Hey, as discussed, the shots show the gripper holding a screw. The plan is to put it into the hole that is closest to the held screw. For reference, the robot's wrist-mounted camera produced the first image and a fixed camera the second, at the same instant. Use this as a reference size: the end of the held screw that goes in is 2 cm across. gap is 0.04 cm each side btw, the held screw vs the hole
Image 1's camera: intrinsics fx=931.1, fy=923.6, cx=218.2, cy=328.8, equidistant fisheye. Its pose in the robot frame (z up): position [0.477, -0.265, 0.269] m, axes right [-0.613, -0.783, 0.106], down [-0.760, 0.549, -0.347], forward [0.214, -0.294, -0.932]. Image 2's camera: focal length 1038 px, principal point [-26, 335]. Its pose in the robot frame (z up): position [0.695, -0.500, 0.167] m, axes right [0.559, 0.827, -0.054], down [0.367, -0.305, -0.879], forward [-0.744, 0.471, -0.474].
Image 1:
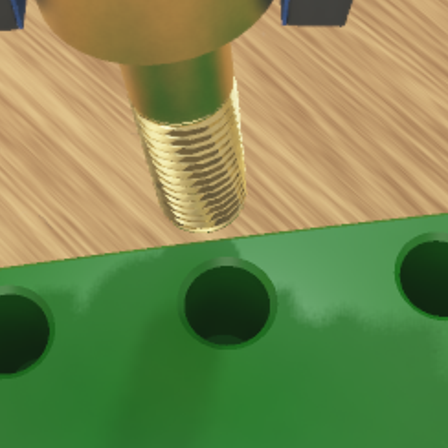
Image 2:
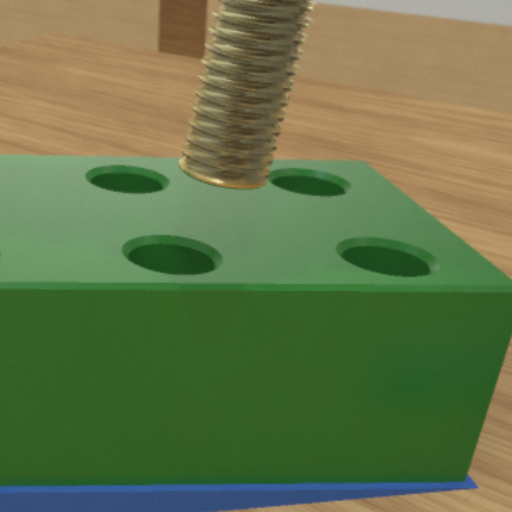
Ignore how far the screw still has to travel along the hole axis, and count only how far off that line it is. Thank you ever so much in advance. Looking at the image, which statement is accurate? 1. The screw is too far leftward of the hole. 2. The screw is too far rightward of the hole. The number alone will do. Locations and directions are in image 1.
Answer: 1
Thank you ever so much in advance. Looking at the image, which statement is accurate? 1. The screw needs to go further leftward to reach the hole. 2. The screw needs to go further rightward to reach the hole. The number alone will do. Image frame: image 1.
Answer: 2
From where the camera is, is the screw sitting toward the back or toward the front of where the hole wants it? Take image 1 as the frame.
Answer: back
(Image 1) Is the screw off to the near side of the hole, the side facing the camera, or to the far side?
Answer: far
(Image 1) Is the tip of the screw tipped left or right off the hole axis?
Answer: right
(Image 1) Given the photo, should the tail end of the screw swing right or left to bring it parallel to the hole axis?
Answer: right
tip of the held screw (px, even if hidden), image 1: [202, 195]
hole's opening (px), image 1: [227, 302]
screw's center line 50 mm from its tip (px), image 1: [177, 64]
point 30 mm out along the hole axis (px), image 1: [230, 251]
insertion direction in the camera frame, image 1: [-0.01, 0.34, 0.94]
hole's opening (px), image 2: [172, 254]
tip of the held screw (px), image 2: [222, 174]
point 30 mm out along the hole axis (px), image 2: [189, 133]
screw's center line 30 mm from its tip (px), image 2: [257, 34]
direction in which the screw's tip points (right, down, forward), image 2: [-0.13, 0.88, 0.47]
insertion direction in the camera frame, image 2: [-0.04, 0.88, 0.47]
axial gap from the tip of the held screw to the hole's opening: 25.9 mm
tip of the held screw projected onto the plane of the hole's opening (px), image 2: [204, 282]
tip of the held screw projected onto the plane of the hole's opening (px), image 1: [203, 244]
